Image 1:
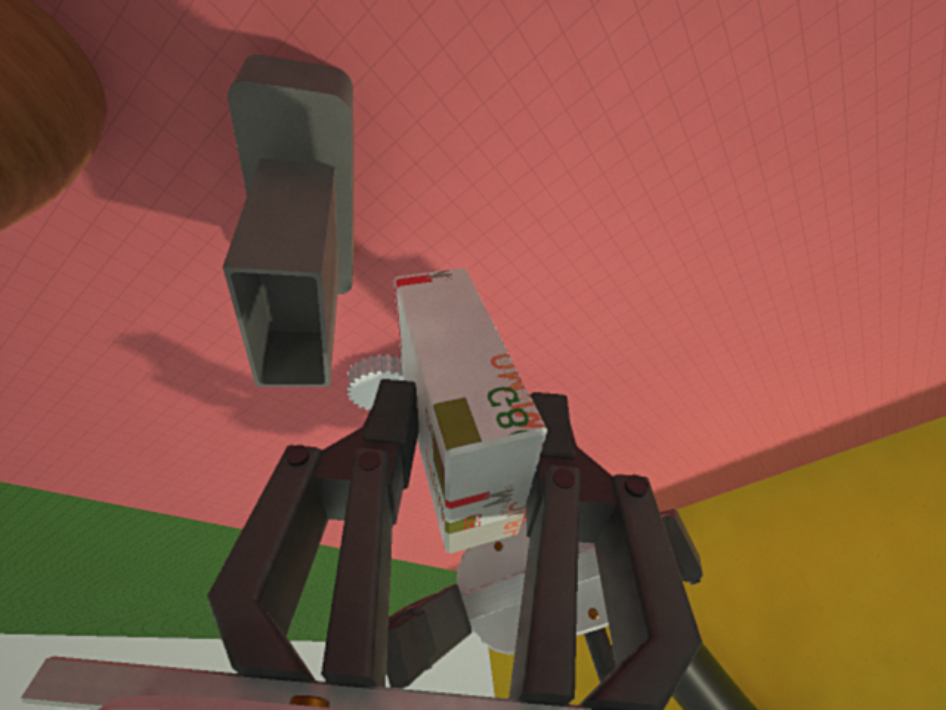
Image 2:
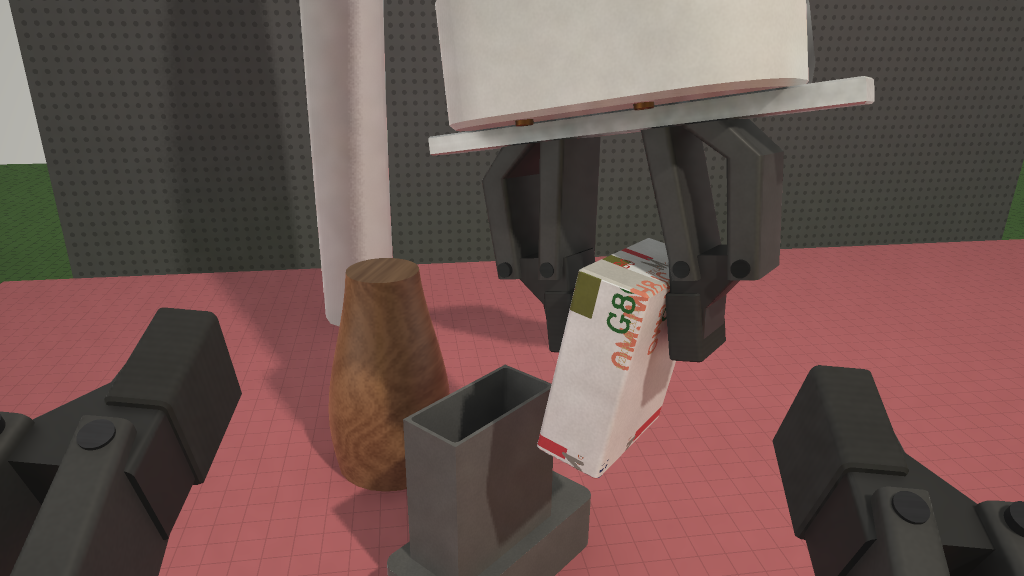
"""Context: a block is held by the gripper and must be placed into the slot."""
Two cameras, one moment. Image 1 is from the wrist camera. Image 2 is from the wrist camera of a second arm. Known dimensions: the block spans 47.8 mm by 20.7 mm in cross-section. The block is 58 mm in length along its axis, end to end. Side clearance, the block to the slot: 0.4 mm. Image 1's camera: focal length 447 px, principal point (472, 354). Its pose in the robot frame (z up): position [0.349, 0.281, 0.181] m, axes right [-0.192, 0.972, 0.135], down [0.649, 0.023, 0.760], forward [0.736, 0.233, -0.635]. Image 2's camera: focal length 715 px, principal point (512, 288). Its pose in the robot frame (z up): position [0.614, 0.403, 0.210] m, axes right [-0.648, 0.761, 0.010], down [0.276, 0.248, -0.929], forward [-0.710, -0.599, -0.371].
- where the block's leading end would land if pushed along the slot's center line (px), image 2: (600, 441)
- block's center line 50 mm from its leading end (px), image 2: (641, 286)
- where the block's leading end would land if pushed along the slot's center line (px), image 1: (431, 326)
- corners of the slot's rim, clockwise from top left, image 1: (229, 271), (316, 276), (325, 384), (259, 384)
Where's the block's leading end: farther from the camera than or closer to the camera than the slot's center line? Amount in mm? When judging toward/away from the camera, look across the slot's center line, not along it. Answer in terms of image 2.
closer, 21.6 mm
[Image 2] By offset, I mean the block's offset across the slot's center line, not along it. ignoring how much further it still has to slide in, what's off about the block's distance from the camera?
it's too close
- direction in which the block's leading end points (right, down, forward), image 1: [-0.29, -0.69, 0.67]
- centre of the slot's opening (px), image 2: (482, 401)
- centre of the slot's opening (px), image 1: (284, 336)
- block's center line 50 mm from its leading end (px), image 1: (480, 473)
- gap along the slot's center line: 3.5 mm
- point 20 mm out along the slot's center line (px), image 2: (482, 349)
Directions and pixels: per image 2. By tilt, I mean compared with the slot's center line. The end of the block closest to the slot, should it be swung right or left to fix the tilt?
It should be swung right.
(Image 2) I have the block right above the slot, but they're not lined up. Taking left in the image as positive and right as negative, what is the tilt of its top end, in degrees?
-10°
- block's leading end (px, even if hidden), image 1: (432, 334)
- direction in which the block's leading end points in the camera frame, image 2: [-0.18, 0.91, 0.38]
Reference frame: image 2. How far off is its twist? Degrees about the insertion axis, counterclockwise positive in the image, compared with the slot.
+8
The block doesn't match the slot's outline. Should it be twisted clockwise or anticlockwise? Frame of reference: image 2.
clockwise
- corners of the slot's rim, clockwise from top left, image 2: (409, 419), (505, 366), (550, 385), (455, 443)
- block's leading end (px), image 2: (601, 432)
